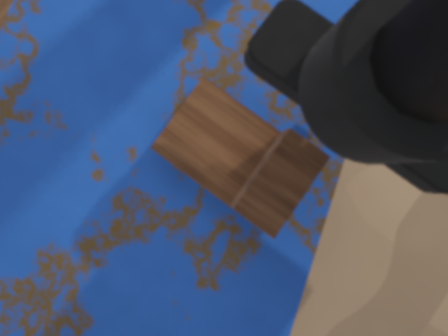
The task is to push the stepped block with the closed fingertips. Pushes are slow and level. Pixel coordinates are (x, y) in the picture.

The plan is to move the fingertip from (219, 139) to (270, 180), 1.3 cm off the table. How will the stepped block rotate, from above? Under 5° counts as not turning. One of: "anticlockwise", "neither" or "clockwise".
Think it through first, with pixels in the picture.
In the picture, it goes mostly right.
The center of mass is at (254, 167).
The push's line passes through the center of mass.
Pushing right, through the center of mass, slides it with almost no turn.
Answer: neither
